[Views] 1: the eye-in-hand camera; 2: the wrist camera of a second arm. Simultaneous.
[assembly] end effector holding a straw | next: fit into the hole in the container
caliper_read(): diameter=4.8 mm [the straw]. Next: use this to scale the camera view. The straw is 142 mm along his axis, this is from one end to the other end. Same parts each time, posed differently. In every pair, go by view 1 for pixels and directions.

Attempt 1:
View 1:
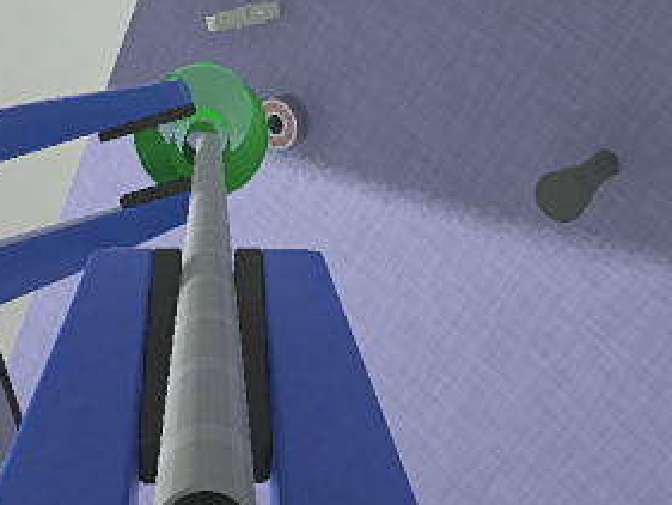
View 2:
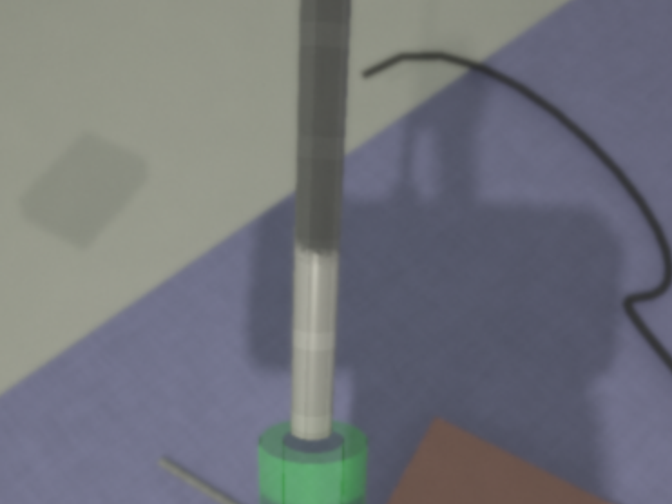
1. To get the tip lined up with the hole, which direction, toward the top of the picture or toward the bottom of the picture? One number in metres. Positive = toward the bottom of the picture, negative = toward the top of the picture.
0.0008

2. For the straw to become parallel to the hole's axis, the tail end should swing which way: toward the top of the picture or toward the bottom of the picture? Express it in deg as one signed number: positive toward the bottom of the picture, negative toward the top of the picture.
-1

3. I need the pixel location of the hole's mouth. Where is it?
(199, 148)

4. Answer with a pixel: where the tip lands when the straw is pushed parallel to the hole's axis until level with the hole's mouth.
(209, 144)

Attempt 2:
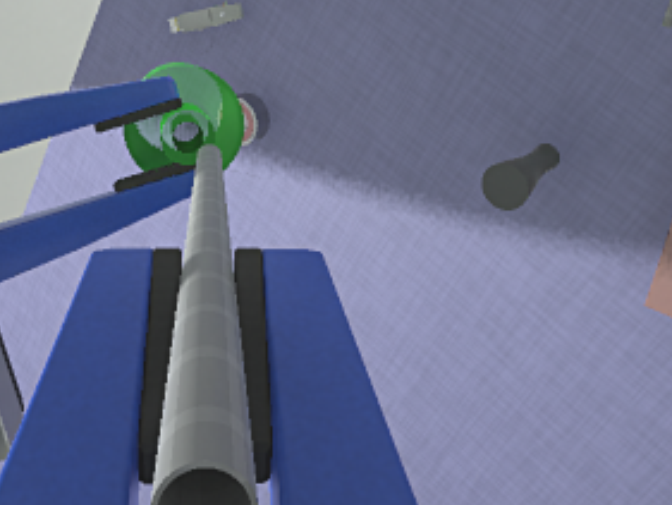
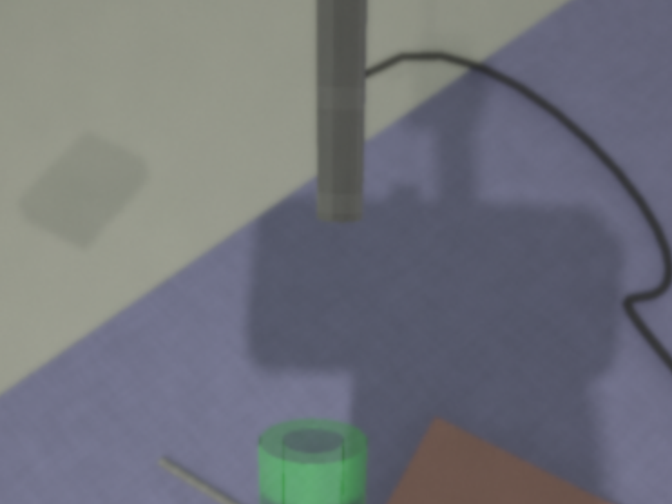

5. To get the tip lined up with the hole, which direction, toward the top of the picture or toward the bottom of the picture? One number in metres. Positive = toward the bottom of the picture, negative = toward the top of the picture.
-0.0016

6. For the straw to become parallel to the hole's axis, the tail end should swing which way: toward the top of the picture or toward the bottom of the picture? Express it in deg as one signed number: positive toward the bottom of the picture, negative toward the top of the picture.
0

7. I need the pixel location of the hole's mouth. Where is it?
(188, 137)

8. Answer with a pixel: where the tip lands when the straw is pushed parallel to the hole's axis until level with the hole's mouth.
(203, 144)

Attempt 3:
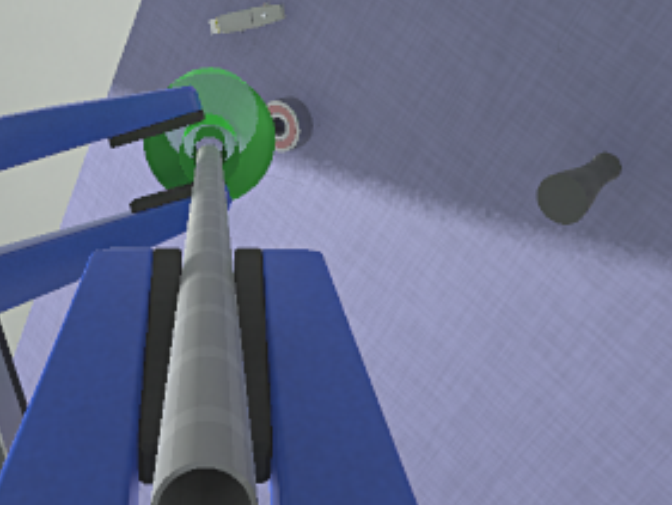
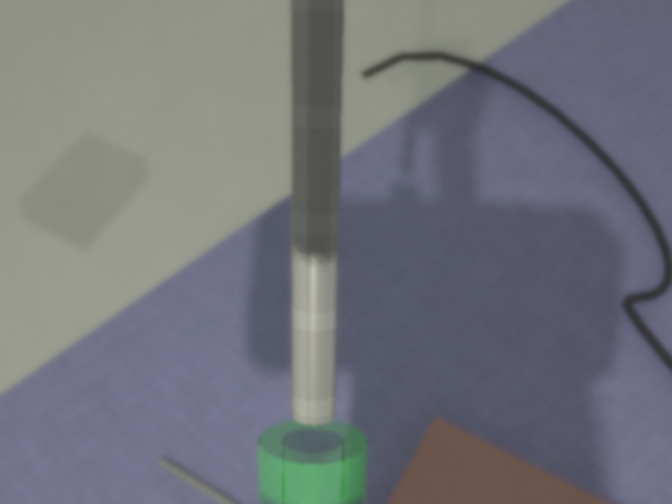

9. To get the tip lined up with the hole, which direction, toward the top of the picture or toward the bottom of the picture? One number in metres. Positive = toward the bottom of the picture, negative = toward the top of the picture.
0.0000

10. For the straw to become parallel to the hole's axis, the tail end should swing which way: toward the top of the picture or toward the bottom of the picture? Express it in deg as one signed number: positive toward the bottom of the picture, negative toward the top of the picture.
0

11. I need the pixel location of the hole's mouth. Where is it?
(209, 154)

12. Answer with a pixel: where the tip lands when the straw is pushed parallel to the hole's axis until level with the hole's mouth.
(209, 154)

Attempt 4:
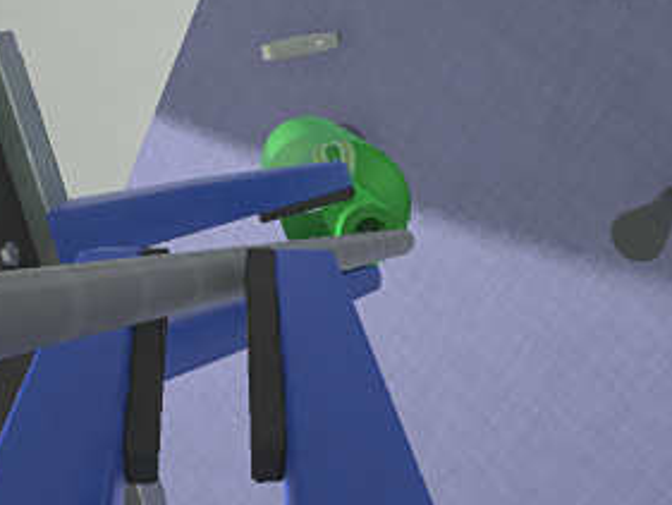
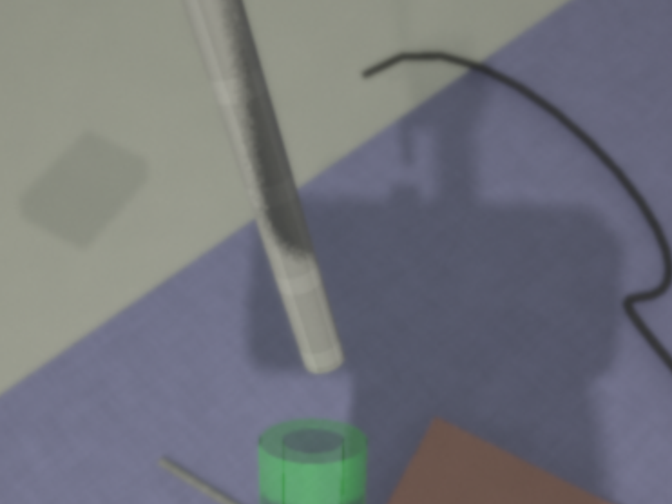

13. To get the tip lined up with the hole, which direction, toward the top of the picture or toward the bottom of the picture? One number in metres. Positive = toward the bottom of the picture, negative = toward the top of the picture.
0.0002

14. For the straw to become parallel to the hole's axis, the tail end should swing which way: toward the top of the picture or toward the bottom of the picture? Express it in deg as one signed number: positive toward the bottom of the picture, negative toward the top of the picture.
9

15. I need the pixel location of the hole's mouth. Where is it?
(370, 235)

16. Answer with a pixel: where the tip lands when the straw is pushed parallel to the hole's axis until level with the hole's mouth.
(394, 233)

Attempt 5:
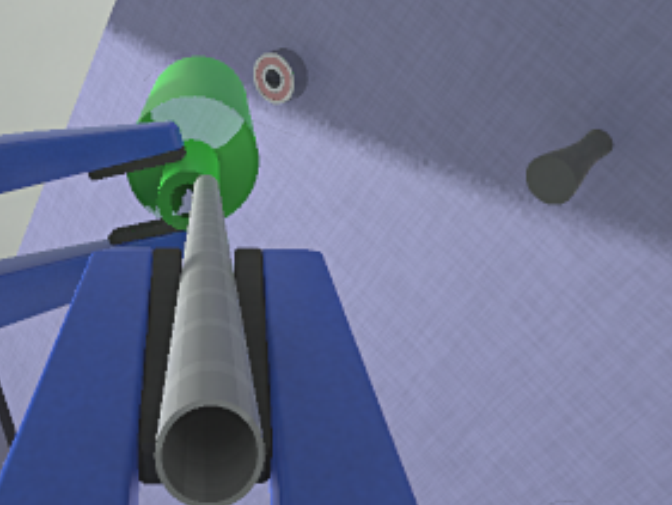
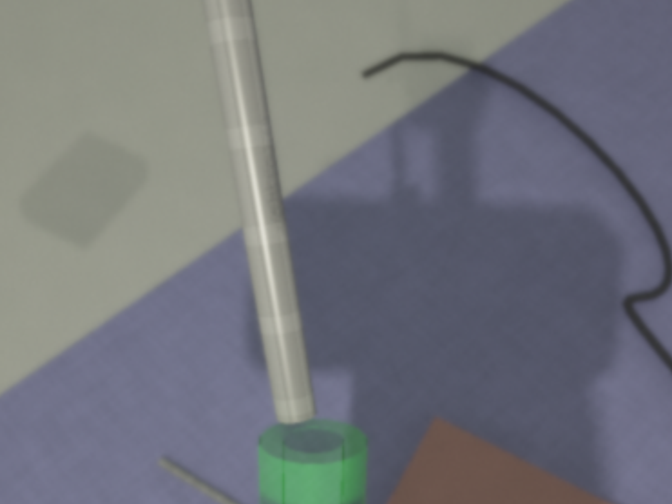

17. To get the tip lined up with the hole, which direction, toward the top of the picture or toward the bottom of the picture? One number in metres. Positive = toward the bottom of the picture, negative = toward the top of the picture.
0.0030

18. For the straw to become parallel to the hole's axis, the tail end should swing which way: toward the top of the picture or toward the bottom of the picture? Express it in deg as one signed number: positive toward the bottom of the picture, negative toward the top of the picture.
10

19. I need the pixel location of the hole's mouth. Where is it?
(188, 200)

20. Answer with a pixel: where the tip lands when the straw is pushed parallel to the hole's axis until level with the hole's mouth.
(206, 185)

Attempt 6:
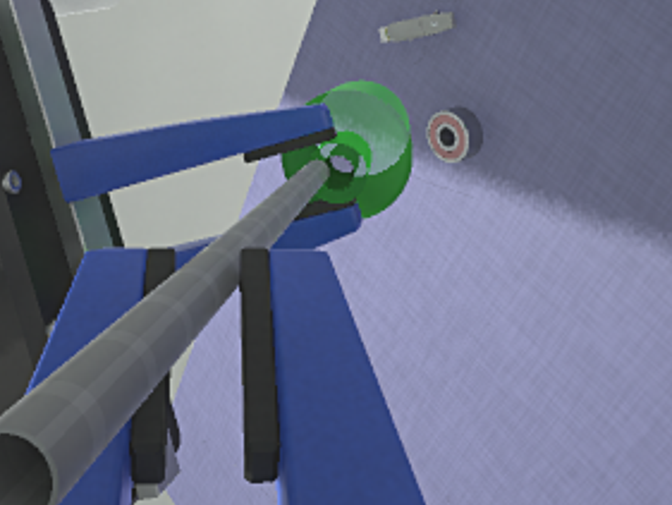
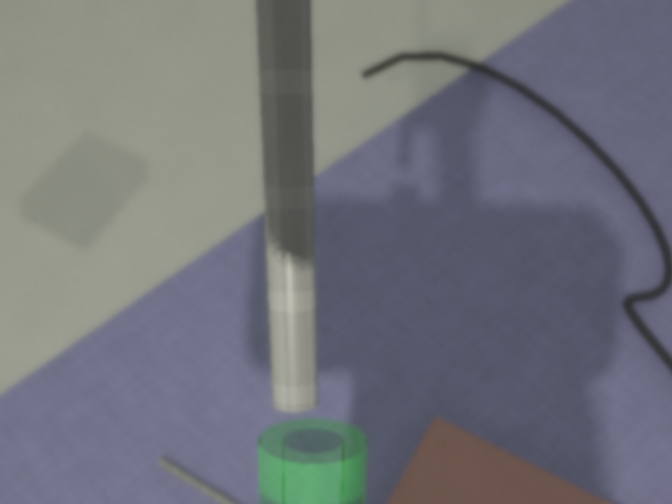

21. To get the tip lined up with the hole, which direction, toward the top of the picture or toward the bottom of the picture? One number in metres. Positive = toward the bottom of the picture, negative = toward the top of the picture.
0.0009

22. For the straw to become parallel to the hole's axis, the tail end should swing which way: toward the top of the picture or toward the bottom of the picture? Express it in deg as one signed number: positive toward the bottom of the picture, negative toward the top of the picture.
2

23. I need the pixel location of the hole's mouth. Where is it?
(336, 173)

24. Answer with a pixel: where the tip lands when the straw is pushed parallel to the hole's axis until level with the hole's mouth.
(319, 168)
